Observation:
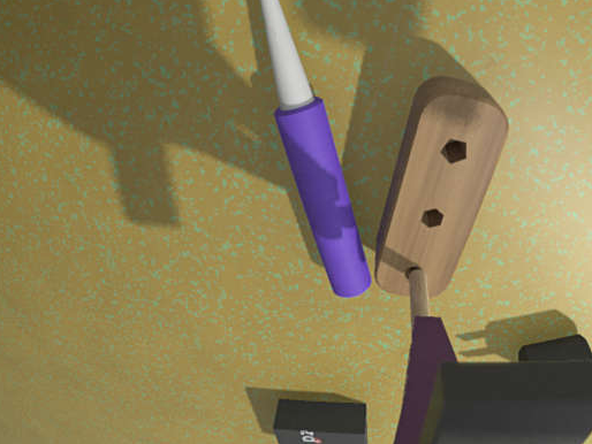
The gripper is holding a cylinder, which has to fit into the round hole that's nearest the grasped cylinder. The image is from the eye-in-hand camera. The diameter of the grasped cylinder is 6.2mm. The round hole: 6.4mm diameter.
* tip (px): (417, 276)
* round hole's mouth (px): (413, 274)
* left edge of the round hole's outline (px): (404, 275)
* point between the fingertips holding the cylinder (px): (423, 336)
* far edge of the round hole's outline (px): (413, 281)
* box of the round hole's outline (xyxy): [404, 267, 422, 281]
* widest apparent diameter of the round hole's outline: 18 px
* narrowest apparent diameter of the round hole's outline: 14 px
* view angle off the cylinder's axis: 42°
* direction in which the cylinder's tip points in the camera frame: [0.01, -0.60, 0.80]
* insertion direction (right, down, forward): [0.00, -0.57, 0.82]
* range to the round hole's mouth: 15.2 cm
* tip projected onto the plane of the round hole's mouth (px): (417, 273)
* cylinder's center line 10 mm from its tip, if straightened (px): (419, 294)
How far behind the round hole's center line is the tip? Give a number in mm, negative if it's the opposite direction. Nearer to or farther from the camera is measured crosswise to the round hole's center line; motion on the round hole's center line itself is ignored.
-1
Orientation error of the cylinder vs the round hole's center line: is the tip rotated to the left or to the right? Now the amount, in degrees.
1° right
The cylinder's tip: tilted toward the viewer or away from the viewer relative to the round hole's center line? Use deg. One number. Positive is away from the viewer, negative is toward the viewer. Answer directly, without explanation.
-2
